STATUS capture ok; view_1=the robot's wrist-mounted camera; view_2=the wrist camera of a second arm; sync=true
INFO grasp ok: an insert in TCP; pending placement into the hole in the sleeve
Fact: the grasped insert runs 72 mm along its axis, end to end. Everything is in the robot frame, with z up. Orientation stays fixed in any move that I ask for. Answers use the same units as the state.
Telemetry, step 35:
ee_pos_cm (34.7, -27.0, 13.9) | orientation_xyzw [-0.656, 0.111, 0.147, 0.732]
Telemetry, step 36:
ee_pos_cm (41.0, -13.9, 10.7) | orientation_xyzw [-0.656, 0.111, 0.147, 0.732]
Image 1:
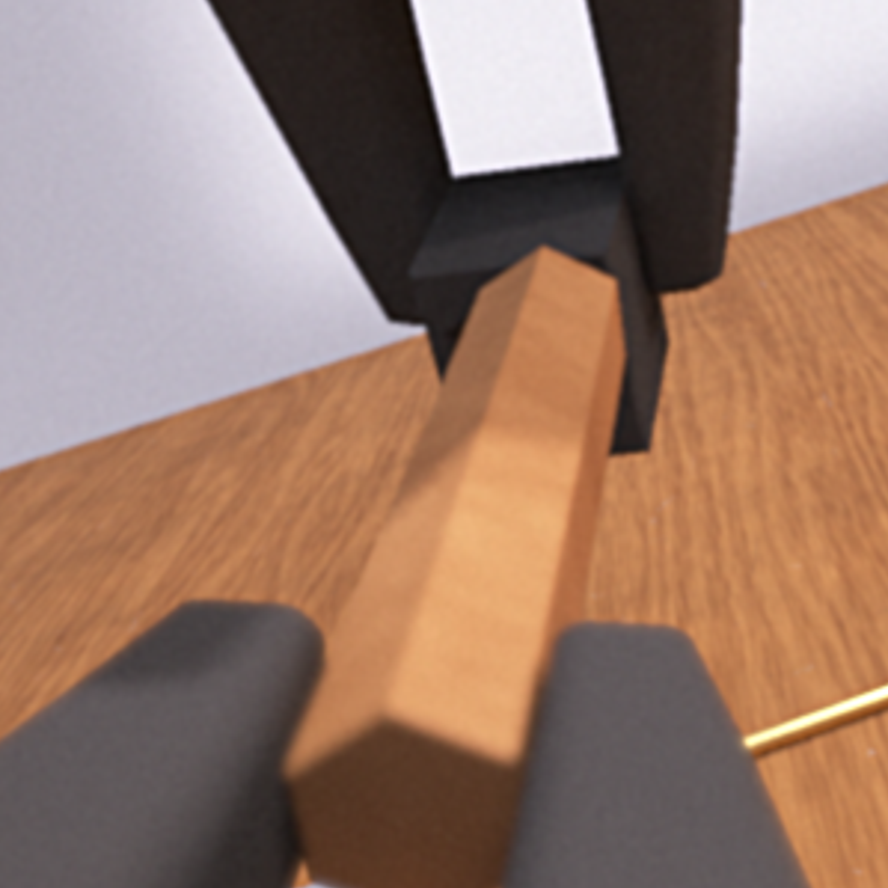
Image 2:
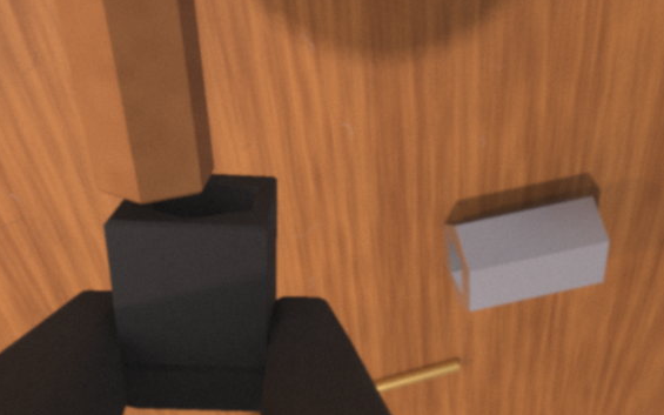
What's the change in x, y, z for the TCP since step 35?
(6.3, 13.1, -3.2)
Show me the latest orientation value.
[-0.656, 0.111, 0.147, 0.732]
